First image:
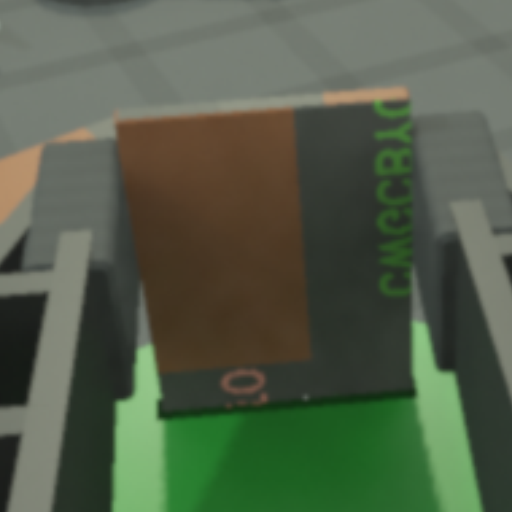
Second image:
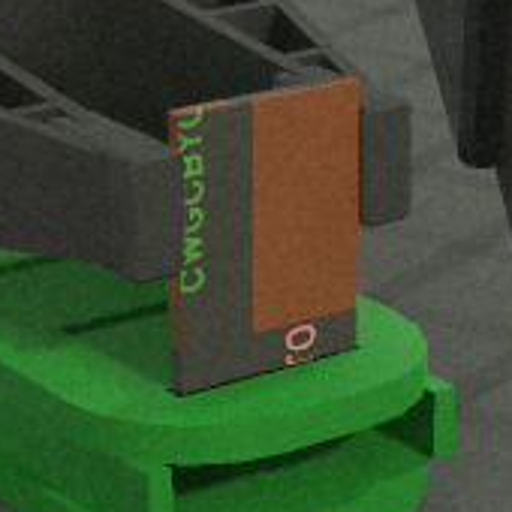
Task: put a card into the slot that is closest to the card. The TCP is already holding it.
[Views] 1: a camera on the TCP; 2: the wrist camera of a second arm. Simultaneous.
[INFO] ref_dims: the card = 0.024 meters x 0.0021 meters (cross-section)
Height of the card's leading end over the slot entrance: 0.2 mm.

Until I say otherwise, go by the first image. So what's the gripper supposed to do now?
It's lined up and straight, so guide it straight in.
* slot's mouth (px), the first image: [287, 398]
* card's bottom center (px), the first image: [288, 393]
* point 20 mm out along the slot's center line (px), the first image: [272, 228]
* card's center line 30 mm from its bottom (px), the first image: [264, 124]
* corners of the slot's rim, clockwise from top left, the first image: [156, 398], [414, 375], [419, 397], [155, 421]
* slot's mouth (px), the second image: [264, 368]
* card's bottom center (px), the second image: [266, 367]
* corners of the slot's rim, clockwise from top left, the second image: [164, 388], [345, 339], [362, 347], [179, 398]
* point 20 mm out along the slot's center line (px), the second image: [263, 198]
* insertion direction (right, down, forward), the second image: [0.01, 0.96, 0.27]
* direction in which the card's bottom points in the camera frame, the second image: [0.01, 0.96, 0.26]
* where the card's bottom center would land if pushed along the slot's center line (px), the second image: [266, 369]
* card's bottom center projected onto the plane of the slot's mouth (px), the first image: [288, 395]
